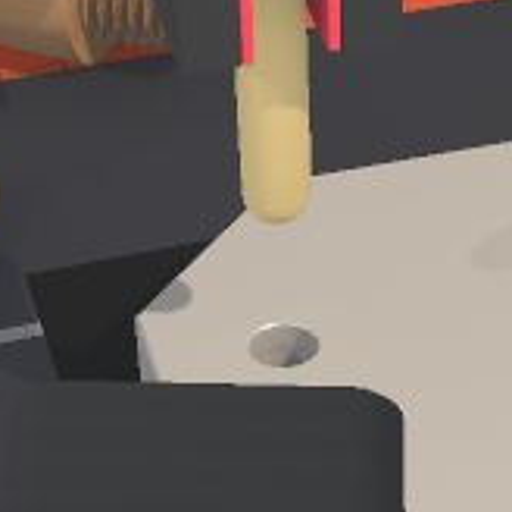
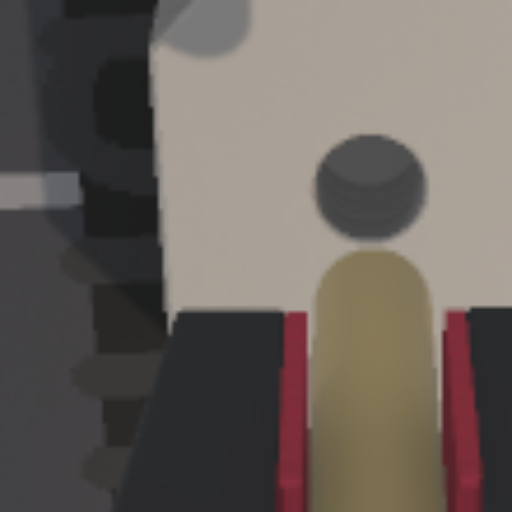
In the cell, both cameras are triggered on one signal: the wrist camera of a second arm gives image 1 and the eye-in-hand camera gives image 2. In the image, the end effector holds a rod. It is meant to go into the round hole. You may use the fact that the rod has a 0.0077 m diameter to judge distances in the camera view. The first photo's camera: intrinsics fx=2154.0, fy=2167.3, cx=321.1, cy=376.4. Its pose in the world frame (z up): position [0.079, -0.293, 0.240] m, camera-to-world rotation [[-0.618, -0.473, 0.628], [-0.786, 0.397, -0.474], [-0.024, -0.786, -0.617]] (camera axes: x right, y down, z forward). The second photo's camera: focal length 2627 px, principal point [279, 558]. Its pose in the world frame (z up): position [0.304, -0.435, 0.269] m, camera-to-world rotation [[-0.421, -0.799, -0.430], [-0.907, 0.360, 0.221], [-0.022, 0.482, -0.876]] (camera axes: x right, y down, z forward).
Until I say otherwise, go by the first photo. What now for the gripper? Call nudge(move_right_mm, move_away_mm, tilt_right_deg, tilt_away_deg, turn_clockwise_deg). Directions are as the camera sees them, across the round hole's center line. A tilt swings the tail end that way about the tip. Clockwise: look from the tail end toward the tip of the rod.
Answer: nudge(0.0, 0.0, 0, 0, 0)
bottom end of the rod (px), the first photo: [277, 217]
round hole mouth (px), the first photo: [283, 344]
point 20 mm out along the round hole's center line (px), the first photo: [277, 199]
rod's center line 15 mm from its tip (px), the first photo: [272, 99]
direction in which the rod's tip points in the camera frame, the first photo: [0.02, 0.79, 0.62]
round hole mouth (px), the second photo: [369, 189]
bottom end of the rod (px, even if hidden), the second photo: [372, 284]
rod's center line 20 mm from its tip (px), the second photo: [375, 415]
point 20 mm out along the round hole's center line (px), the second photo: [372, 298]
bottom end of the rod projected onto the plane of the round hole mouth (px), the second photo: [369, 189]
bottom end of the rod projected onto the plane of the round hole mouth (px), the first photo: [283, 344]
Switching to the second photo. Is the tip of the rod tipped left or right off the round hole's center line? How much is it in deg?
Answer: 0°
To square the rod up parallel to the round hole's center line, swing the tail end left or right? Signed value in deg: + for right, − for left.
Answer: 0
